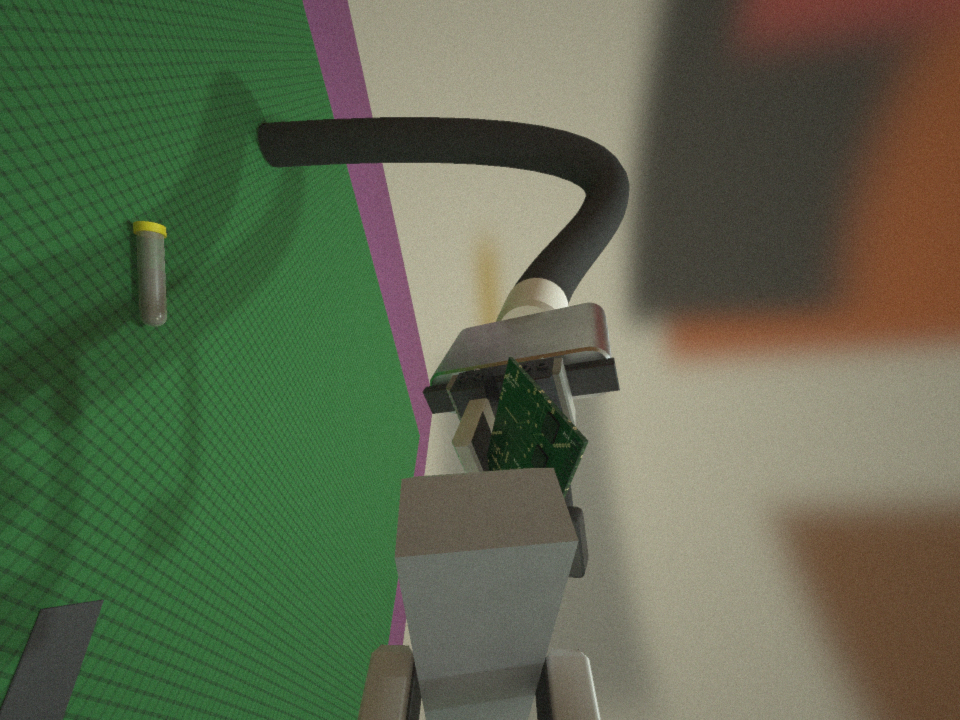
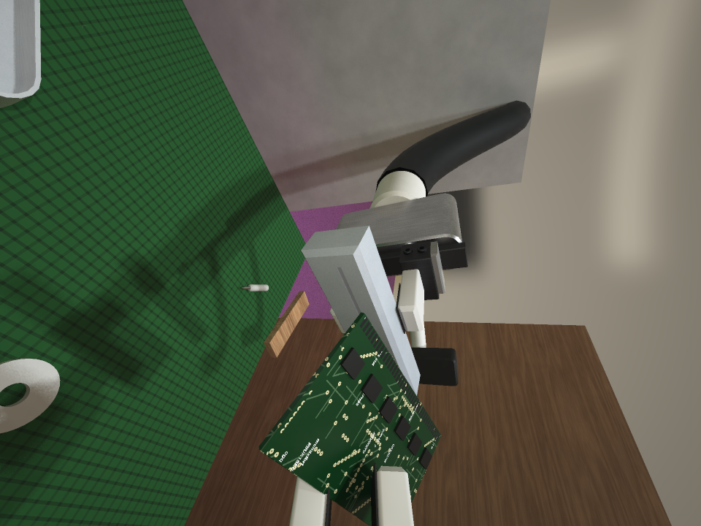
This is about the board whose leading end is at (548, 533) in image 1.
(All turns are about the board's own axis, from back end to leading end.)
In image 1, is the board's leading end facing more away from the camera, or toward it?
toward

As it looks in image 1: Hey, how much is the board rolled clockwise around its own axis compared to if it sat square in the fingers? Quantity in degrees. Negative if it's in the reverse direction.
33

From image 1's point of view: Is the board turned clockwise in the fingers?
yes

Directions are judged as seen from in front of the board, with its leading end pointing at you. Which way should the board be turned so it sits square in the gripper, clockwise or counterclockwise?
counterclockwise
